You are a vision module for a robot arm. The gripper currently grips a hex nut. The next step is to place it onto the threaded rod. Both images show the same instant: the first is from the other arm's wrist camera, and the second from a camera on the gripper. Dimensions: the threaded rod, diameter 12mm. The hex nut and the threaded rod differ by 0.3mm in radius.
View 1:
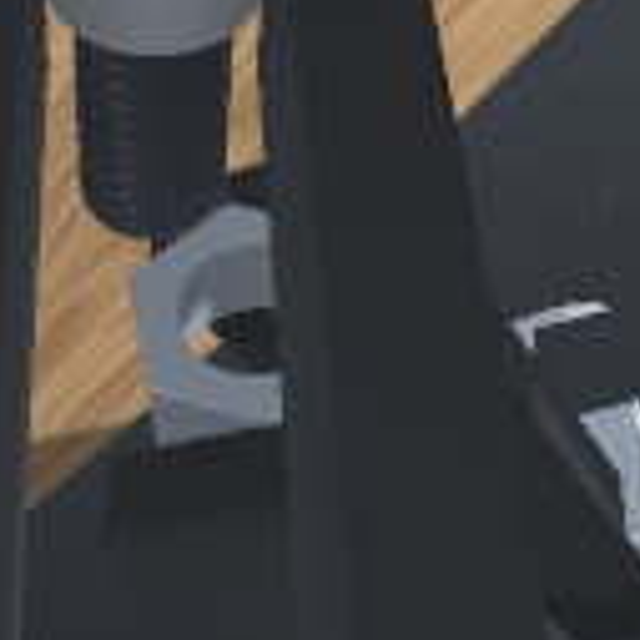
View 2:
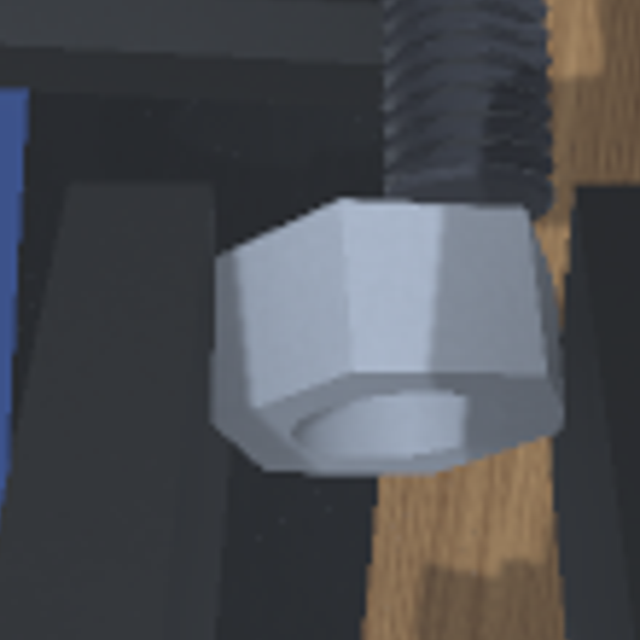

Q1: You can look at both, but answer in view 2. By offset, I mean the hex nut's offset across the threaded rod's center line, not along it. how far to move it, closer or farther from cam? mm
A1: farther, 9.4 mm
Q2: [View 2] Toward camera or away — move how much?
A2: 9.4 mm away from the camera.
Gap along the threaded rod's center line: 7.2 mm
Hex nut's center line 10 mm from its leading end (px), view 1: (257, 368)
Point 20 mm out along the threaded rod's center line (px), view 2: (474, 502)
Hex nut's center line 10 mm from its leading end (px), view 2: (398, 424)
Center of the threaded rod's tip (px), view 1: (152, 186)
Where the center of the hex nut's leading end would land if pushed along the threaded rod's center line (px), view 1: (259, 255)
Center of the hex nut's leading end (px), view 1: (254, 308)
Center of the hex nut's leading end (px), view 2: (384, 266)
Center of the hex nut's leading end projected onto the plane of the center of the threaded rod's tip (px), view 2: (383, 156)
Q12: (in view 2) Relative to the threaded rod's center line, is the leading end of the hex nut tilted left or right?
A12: Left
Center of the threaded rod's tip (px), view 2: (469, 206)
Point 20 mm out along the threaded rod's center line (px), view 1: (150, 327)
